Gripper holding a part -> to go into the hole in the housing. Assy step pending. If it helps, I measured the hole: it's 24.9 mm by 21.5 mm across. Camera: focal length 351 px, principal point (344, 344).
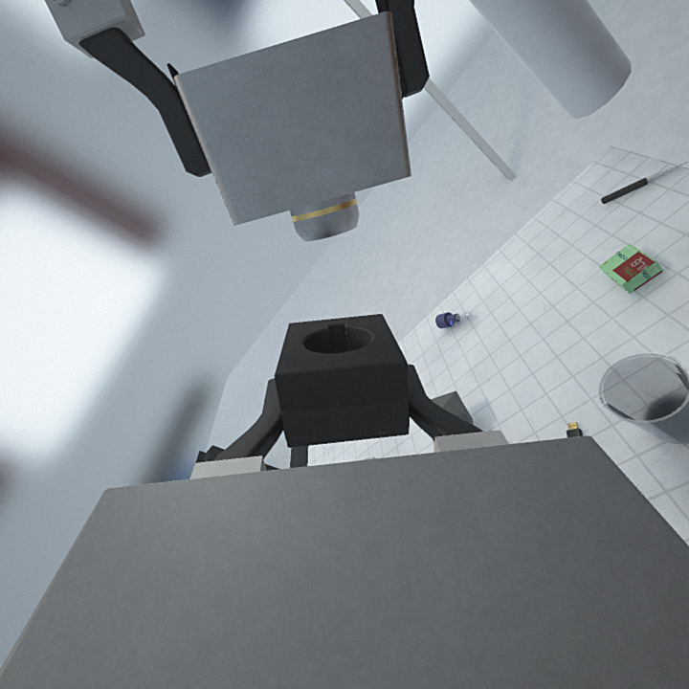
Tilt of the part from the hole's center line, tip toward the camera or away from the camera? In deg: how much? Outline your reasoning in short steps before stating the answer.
If it were straight, the part would be seen about 85° from end-on
It's seen about 83° from end-on
Its back end leans 85 - 83 = 2° toward the camera, so its tip points away from the camera
So: 2 degrees away
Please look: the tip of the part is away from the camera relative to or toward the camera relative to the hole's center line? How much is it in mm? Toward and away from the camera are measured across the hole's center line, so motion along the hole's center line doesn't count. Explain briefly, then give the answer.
Tip at (330, 233), hole at (337, 338)
Gap along the axis ≈ 30.0 mm
Pushed straight in, it lands at (339, 320)
Its miss has a component of 17.6 px away from the camera
Scale that way ≈ 1.01 px/mm
Offset = 17.6 / 1.01 = 17.4 mm
So: 17.4 mm away
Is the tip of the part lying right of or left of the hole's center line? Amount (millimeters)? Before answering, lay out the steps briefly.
Tip at (330, 233), hole at (337, 338)
Gap along the axis ≈ 30.0 mm
Pushed straight in, it lands at (339, 320)
Its miss has a component of 3.0 px right
Scale that way ≈ 2.99 px/mm
Offset = 3.0 / 2.99 = 1.0 mm
So: 1.0 mm right
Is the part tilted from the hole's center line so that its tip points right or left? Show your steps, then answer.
Tip at (330, 233)
30 mm back along its center line: (302, 129)
If it were straight, that would be at (319, 126)
The difference has a component of 16.7 px left
At about 3.43 px/mm, that's 16.7 / 3.43 = 4.9 mm
Its back end leans asin(4.9 / 30) = 9° that way, so its tip points right
So: Right
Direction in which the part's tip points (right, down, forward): [0.25, 0.88, 0.41]
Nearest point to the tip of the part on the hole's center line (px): (327, 239)
